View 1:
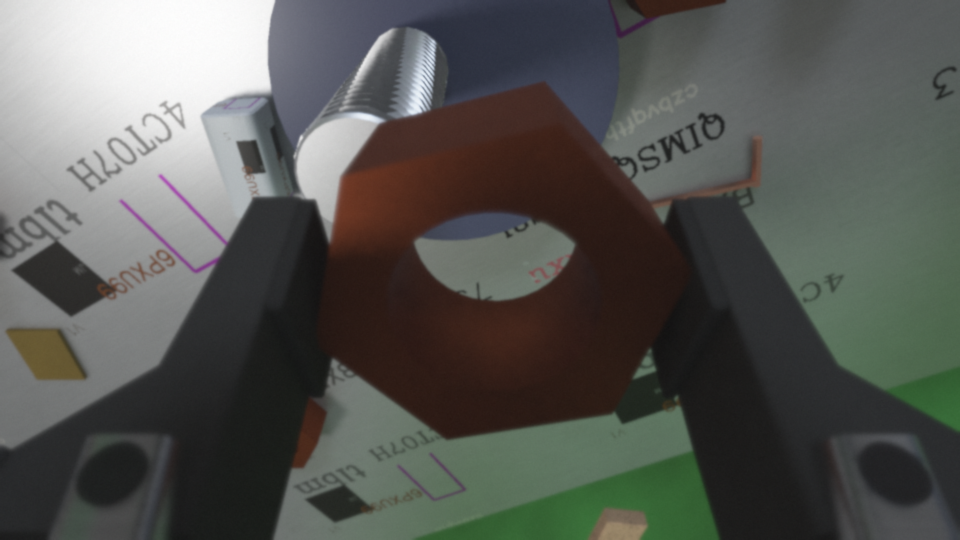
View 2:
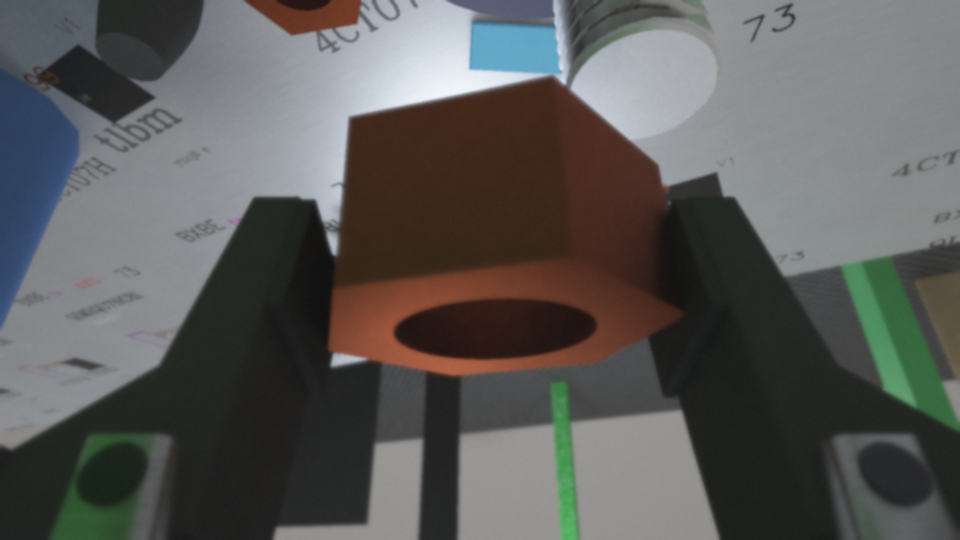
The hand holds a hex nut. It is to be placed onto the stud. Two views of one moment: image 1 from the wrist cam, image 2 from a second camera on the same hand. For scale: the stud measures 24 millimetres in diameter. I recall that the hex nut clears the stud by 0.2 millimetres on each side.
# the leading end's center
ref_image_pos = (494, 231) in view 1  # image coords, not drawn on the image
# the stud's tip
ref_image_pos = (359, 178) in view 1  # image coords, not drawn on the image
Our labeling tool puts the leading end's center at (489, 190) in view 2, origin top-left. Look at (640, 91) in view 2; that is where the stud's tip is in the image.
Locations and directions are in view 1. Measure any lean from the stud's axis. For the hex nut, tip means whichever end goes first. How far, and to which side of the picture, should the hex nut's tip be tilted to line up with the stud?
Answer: 3° to the left
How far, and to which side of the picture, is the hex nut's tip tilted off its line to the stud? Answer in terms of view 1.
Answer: 3° to the right
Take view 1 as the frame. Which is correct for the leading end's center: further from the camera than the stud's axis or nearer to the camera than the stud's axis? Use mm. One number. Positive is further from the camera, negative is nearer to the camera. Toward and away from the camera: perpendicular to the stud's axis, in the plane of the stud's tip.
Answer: -6
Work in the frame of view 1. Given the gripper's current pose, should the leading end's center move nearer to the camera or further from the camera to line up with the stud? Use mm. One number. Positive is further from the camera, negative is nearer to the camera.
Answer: +6
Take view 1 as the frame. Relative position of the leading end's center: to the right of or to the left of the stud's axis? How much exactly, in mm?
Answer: right, 23 mm
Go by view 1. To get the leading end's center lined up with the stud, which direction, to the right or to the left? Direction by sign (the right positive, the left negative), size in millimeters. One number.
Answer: -23
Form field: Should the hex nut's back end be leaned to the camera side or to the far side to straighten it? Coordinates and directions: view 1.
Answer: The back end should be leaned 3° to the far side.
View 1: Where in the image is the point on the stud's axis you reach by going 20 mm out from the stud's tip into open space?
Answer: (333, 236)
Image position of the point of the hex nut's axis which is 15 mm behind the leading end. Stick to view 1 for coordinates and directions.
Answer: (493, 285)
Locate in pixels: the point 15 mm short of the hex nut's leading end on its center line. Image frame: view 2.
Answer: (493, 292)
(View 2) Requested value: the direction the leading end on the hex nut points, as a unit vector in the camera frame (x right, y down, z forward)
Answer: [-0.03, -0.91, 0.41]
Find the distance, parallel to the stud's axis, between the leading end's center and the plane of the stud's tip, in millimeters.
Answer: 19 mm
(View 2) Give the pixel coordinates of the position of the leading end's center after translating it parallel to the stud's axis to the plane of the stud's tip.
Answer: (488, 91)
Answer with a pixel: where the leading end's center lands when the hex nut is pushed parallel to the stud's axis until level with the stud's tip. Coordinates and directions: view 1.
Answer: (492, 178)
